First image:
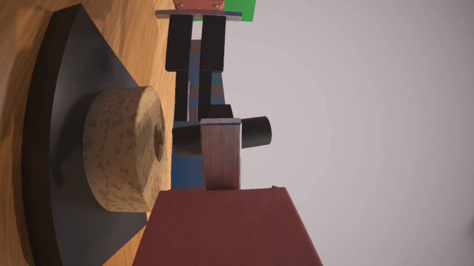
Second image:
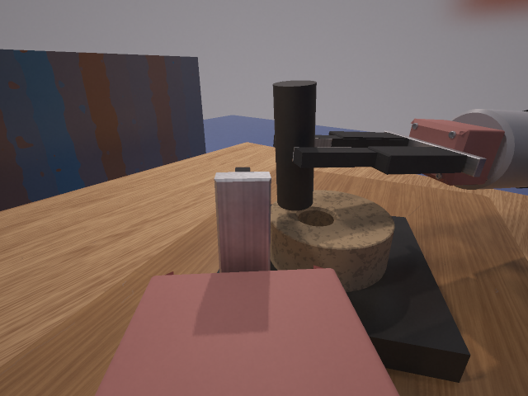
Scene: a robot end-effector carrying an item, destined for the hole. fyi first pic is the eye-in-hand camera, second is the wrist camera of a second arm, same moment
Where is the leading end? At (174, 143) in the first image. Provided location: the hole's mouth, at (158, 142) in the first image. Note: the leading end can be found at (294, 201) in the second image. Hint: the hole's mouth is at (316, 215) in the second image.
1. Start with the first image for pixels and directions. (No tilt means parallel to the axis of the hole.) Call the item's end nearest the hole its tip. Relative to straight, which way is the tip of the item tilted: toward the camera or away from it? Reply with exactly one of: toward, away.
toward
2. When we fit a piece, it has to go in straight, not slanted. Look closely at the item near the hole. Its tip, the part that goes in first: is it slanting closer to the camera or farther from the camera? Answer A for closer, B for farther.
A
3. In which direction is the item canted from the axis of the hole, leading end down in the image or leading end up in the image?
Down
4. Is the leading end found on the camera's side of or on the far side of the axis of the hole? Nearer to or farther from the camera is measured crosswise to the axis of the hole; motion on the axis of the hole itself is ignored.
Far side
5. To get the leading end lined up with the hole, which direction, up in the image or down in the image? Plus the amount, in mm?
Up, 1.3 mm
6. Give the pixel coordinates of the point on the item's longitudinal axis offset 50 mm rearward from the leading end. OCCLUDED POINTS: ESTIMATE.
(233, 134)
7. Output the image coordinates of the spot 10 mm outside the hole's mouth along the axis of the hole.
(171, 141)
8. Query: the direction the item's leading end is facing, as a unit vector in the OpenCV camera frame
[-0.97, 0.13, -0.20]
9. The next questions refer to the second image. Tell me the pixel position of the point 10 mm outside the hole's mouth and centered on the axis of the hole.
(317, 203)
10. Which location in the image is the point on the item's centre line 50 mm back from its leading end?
(294, 132)
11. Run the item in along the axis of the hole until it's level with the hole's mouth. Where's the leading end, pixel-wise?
(294, 214)
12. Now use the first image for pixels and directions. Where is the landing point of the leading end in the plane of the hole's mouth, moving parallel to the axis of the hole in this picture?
(162, 143)
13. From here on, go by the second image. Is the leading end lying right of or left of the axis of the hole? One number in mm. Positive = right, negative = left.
-15.6
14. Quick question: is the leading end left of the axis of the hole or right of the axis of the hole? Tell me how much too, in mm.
Left, 15.6 mm
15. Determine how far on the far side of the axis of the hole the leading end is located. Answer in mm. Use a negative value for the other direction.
0.3
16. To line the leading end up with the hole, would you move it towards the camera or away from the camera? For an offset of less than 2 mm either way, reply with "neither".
neither
